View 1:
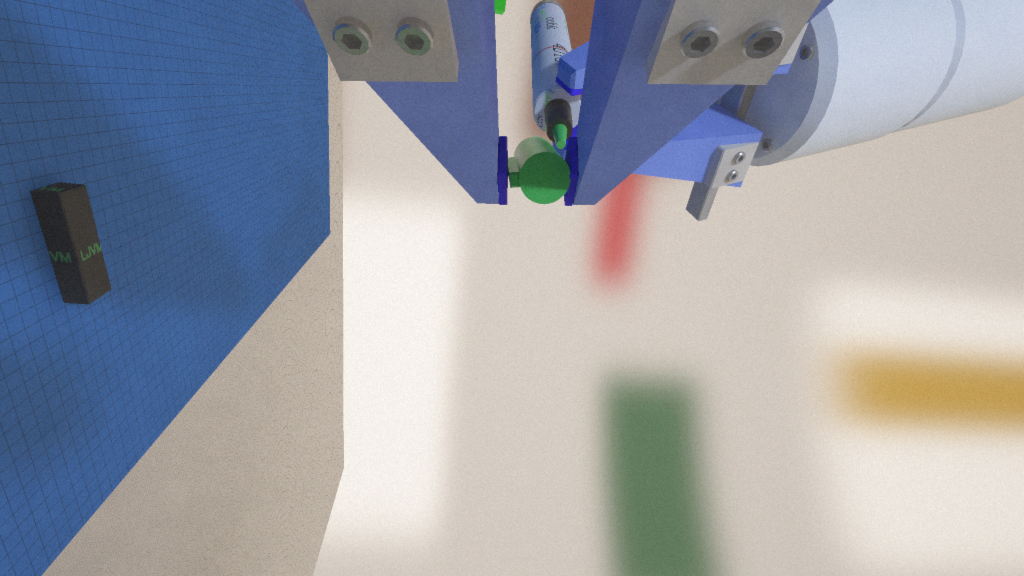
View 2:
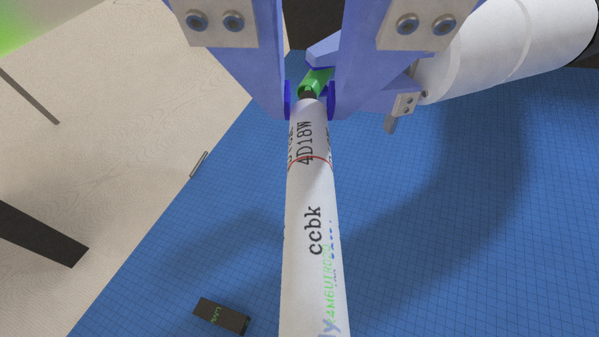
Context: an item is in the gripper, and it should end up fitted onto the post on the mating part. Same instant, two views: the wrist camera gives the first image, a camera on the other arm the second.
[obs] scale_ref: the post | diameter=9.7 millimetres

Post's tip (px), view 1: (561, 144)

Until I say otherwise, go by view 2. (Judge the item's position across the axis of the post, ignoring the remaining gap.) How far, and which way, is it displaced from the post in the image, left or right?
0.8 mm left

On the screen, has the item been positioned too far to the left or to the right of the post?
It has been positioned too far to the left.
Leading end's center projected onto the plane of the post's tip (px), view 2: (306, 102)
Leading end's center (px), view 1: (534, 158)

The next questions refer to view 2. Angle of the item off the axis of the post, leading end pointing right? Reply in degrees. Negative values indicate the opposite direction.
-21

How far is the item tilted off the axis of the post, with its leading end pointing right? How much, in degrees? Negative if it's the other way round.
-21

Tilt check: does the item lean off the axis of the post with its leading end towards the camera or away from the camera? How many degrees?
Away, 3°

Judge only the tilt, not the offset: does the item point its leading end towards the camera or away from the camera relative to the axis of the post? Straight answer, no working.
Away
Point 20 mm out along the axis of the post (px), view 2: (307, 70)
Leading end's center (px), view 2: (306, 94)
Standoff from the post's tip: 7.8 mm
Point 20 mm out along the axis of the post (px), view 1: (564, 179)
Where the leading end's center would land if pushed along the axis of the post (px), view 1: (533, 145)

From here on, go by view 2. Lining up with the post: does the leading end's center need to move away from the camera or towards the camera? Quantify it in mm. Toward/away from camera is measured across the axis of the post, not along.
Towards, 8.6 mm

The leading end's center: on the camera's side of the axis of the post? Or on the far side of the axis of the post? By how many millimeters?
Far side, 8.6 mm
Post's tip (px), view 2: (307, 88)
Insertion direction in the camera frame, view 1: [0.02, -0.72, 0.69]
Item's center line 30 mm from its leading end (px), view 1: (544, 177)

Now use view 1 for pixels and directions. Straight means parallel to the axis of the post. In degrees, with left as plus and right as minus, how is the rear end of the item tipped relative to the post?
-6°

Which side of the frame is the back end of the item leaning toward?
Right
